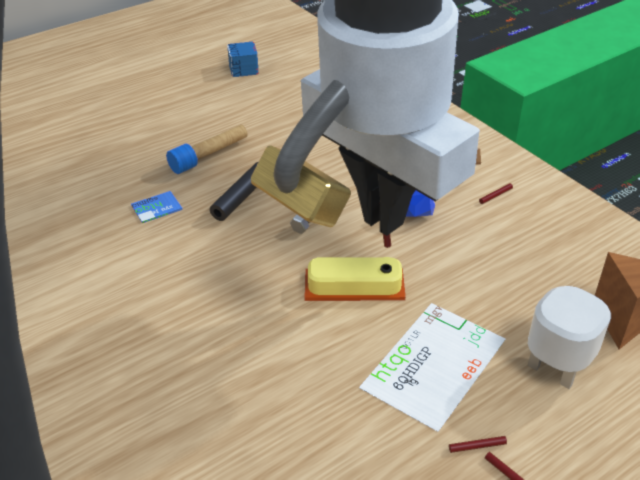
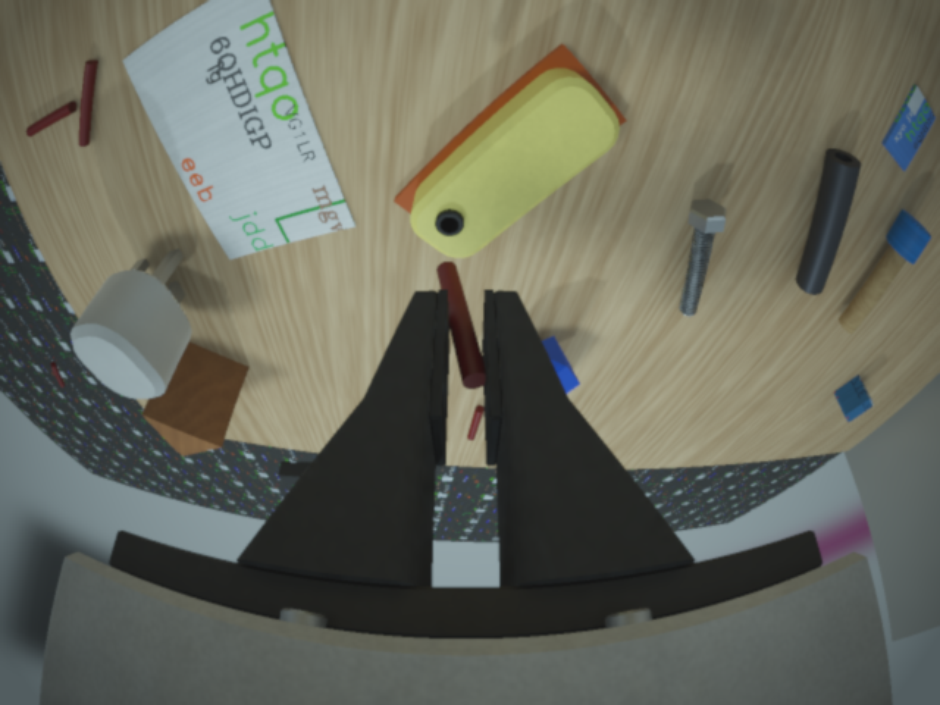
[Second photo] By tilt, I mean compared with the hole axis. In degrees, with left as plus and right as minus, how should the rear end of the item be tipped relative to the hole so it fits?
+11°
